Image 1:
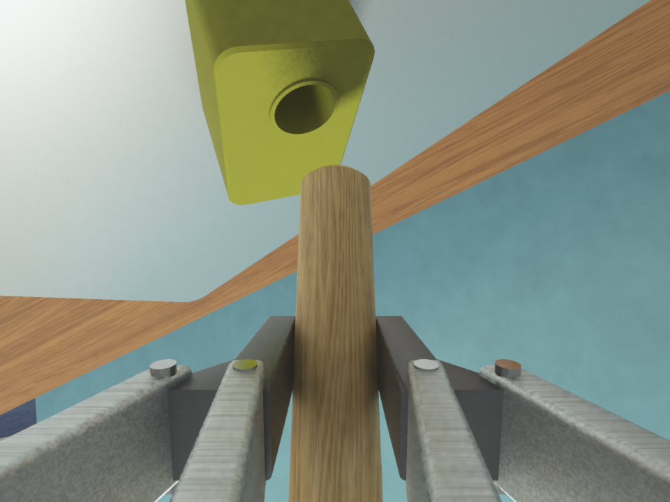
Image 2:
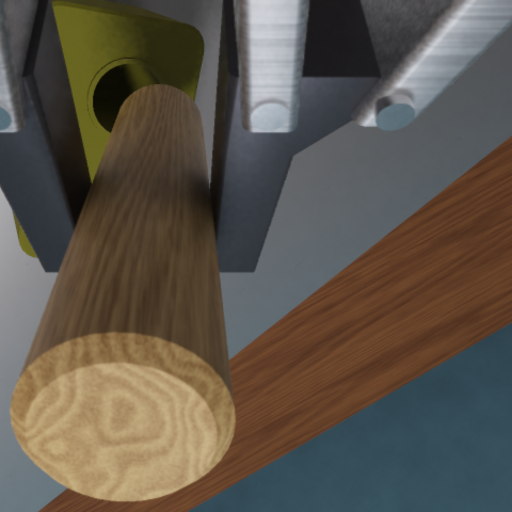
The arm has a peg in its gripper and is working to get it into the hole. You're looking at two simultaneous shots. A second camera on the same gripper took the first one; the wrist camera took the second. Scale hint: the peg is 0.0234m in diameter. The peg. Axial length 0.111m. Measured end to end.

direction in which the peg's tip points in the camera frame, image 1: [0.00, -0.93, 0.37]
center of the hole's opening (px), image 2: (128, 101)
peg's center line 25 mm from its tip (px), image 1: (335, 250)
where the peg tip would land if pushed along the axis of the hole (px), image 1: (305, 109)

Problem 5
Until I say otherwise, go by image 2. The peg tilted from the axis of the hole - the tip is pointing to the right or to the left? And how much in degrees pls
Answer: right, 20°

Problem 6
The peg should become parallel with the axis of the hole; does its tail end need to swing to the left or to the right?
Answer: right
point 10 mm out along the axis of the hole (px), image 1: (314, 131)
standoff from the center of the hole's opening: 33.2 mm
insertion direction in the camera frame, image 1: [-0.34, -0.88, 0.34]
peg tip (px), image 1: (335, 181)
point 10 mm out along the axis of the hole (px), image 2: (137, 109)
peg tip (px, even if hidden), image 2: (159, 126)

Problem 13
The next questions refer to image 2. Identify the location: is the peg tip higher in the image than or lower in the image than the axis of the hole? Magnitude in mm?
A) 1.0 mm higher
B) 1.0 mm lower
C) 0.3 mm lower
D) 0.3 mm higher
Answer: A

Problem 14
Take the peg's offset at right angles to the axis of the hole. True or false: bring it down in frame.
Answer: True
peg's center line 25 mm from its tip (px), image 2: (156, 156)
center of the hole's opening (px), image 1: (305, 111)
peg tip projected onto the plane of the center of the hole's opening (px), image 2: (128, 98)

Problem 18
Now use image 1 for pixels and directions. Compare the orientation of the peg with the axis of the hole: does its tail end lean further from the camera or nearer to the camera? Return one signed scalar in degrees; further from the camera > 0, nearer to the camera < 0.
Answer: -4

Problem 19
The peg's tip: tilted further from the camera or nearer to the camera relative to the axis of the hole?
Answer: further
